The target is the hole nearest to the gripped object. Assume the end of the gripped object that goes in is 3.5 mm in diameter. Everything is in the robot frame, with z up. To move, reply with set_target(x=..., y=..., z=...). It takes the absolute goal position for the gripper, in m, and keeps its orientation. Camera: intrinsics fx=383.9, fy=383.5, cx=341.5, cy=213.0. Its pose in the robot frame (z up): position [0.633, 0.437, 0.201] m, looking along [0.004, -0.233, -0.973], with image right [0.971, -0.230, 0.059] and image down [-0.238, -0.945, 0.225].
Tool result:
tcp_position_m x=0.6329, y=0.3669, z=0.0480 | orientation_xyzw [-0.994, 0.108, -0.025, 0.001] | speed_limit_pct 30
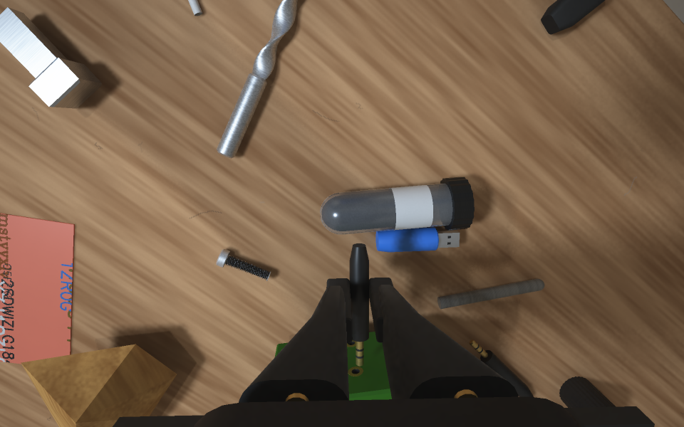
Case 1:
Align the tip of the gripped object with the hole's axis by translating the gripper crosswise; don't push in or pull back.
set_target(x=0.6307, y=0.3672, z=0.0479)

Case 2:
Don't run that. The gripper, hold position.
set_target(x=0.6329, y=0.3669, z=0.0480)
